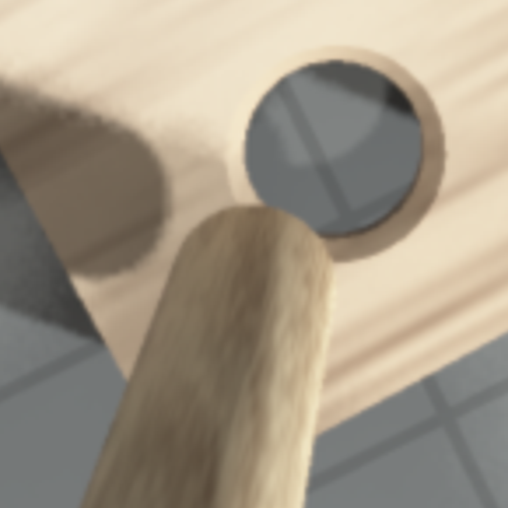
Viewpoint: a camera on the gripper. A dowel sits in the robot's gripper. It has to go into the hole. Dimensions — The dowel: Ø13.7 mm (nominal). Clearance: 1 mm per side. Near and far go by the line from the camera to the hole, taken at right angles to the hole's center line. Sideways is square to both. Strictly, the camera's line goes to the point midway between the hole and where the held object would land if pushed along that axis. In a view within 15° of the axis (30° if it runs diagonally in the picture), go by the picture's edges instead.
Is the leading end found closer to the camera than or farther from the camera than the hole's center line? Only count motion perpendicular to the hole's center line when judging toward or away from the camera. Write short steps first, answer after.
Leading end at (254, 282), hole at (336, 154)
Gap along the axis ≈ 7.2 mm
Pushed straight in, it lands at (246, 256)
Its miss has a component of 61.7 px farther from the camera
Scale that way ≈ 11.42 px/mm
Offset = 61.7 / 11.42 = 5.4 mm
So: farther
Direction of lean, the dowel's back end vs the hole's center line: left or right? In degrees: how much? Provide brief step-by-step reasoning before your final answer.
Leading end at (254, 282)
30 mm back along its center line: (221, 406)
If it were straight, that would be at (293, 409)
The difference has a component of 66.6 px left
At about 14.04 px/mm, that's 66.6 / 14.04 = 4.7 mm
Its back end leans asin(4.7 / 30) = 9° that way, so its leading end points right
So: left, 9°
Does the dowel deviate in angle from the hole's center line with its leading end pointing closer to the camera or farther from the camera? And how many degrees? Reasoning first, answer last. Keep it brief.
Leading end at (254, 282)
30 mm back along its center line: (221, 406)
If it were straight, that would be at (293, 409)
The difference has a component of 27.1 px closer to the camera
At about 13.64 px/mm, that's 27.1 / 13.64 = 2.0 mm
Its back end leans asin(2.0 / 30) = 4° that way, so its leading end points farther from the camera
So: farther, 4°
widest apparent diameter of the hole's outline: 183 px
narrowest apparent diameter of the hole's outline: 178 px
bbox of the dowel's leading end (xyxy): [185, 213, 323, 350]
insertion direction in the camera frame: [-0.06, -0.06, 1.00]
